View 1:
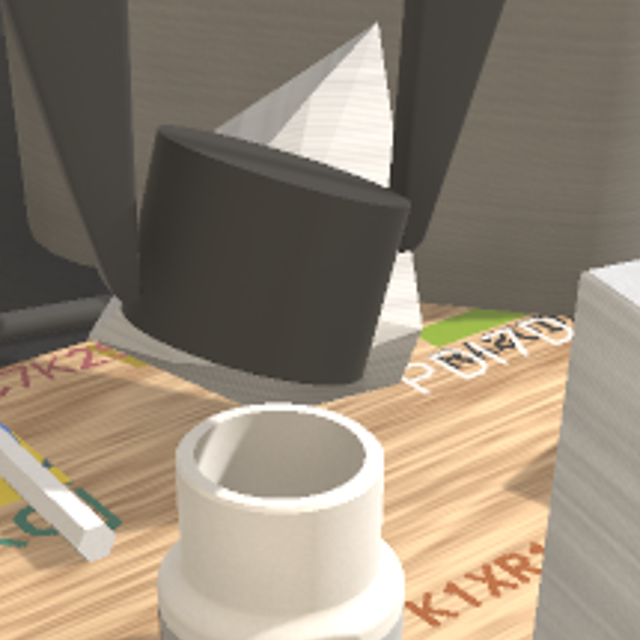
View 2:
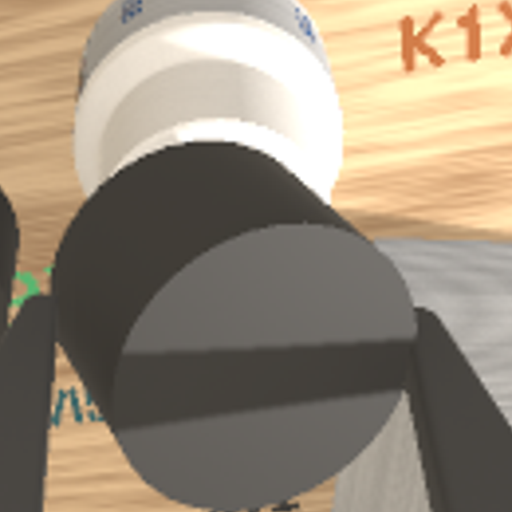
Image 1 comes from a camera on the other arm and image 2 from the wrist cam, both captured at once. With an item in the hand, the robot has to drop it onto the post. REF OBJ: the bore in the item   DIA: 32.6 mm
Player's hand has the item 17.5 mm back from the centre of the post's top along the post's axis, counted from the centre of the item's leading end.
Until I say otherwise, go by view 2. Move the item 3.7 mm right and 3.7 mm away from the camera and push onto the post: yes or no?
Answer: No. Swing the item's tail end 20° left and 4° away from the camera, pivoting on its leading end. Then make that move, and slide it straight on.
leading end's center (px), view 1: (243, 341)
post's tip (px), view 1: (280, 452)
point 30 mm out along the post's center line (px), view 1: (278, 262)
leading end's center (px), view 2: (187, 277)
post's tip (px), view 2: (213, 228)
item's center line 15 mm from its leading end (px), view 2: (234, 333)
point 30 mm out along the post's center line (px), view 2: (223, 359)
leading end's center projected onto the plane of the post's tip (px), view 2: (184, 206)
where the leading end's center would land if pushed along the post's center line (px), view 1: (246, 448)
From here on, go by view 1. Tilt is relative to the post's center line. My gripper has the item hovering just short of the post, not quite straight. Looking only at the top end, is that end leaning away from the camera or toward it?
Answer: Away from the camera.
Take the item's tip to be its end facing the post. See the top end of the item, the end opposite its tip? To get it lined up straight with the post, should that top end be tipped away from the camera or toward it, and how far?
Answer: Toward the camera, 14 degrees.
